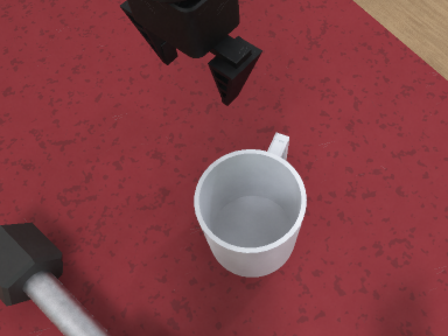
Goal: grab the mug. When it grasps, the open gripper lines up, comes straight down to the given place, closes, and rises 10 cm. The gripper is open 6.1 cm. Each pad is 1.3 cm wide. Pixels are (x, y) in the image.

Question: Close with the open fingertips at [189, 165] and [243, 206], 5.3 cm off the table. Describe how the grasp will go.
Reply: It's held firmly, and lifts cleanly.
